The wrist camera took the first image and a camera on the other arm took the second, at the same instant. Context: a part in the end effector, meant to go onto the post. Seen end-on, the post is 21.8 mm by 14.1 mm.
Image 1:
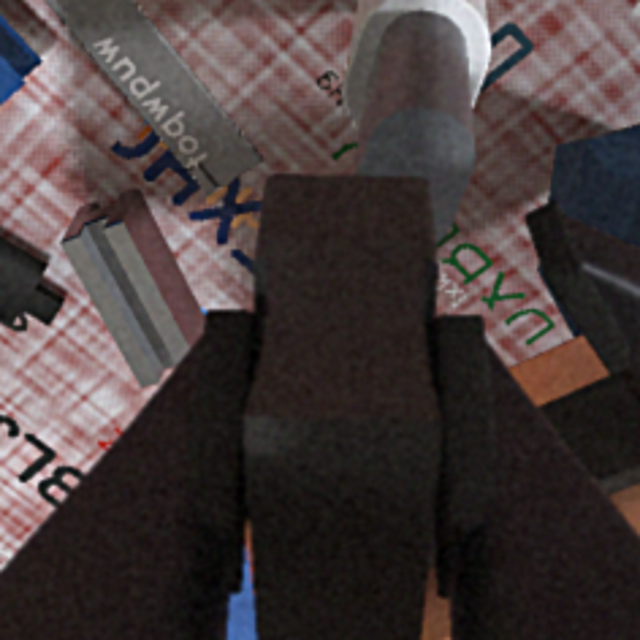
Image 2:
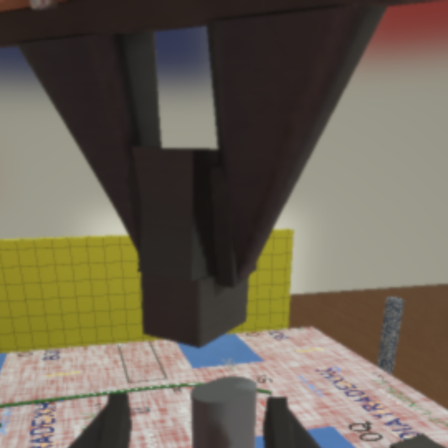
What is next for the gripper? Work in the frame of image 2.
Swing the part's tail end 3.2 degrees away from the viewer, pivoting on its leading end. Roll it 14.8 degrees clockwise, as seen from its tail end. Shift the part 7.8 mm to the right and 1.2 mm toward the viewer. Then guide it straight on.
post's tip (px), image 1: (411, 183)
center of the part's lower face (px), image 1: (345, 272)
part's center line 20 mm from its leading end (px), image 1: (343, 377)
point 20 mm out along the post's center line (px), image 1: (408, 261)
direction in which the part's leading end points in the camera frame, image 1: [0.00, -0.58, 0.81]
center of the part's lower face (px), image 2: (196, 327)
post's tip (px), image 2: (224, 388)
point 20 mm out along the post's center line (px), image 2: (224, 321)
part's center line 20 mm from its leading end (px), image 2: (197, 254)
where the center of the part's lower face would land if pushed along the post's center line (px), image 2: (197, 387)
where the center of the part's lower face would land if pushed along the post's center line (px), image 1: (355, 200)
